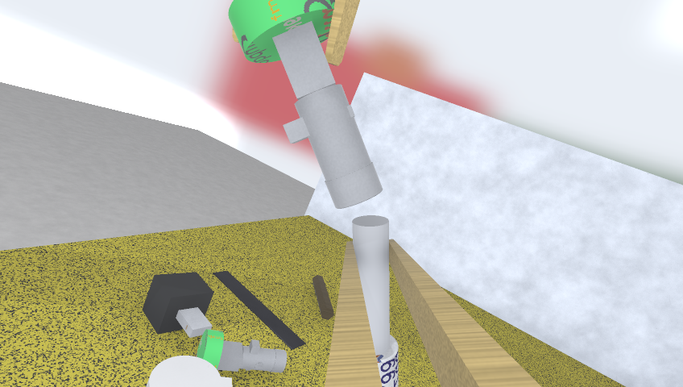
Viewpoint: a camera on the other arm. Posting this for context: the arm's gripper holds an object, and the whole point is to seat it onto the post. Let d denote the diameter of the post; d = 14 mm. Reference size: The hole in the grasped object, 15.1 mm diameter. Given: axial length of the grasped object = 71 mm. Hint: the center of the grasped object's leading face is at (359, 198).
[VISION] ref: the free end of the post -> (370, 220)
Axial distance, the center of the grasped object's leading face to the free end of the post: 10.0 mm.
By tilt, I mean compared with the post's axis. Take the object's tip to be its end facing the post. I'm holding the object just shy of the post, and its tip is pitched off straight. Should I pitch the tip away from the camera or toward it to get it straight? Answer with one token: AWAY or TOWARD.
AWAY

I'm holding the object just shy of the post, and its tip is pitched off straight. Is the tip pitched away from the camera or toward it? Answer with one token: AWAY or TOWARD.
TOWARD

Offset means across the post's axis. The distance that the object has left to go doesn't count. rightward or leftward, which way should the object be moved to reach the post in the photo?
rightward

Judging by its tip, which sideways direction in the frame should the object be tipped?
Left

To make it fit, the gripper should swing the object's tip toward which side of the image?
Left

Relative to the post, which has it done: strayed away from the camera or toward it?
toward

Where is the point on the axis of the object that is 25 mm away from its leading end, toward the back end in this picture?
(333, 133)

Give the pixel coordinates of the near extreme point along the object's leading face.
(358, 203)

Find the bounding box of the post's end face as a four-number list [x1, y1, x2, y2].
[352, 215, 388, 226]

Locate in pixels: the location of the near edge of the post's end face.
(370, 226)

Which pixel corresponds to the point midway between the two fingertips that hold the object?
(284, 53)

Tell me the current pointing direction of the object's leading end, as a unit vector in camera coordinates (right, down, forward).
[0.37, 0.92, 0.16]

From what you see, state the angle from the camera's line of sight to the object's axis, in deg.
80

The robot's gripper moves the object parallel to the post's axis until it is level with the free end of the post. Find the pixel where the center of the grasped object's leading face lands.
(360, 224)

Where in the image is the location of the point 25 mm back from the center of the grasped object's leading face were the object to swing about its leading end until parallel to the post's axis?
(357, 128)
